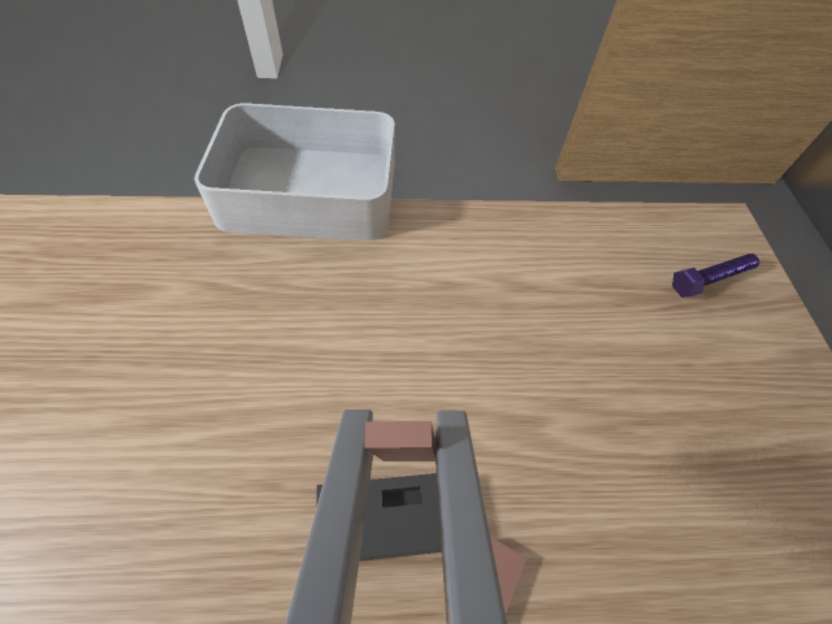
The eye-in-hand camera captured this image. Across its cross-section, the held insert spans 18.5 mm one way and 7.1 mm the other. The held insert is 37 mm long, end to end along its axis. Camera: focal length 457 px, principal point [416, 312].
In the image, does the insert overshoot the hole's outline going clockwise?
Yes.
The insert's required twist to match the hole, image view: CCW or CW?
CCW
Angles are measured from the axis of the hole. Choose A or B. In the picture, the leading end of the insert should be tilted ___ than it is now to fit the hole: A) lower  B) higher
A
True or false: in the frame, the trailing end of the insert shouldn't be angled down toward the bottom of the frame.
True
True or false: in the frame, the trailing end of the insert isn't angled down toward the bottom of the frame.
False
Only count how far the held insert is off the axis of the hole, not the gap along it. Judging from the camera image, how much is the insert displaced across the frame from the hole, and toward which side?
1.7 mm toward the right
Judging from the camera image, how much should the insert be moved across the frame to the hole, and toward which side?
1.7 mm toward the left
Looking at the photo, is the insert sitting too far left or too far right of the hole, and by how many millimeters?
Too far right, 1.7 mm
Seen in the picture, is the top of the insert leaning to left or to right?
left
